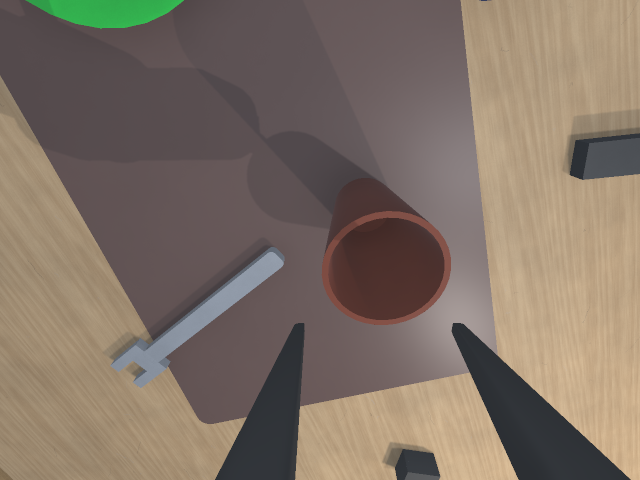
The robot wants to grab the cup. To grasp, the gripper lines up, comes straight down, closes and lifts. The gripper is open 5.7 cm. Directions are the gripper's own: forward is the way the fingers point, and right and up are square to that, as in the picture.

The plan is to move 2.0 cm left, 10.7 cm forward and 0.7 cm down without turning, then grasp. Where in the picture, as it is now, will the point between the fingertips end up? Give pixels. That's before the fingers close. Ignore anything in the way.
(325, 236)

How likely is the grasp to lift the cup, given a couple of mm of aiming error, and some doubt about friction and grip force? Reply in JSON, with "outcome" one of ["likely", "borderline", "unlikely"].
{"outcome": "likely"}

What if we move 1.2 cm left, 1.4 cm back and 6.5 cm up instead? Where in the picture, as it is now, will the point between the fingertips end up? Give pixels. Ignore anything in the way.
(357, 167)

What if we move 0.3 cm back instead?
(379, 332)
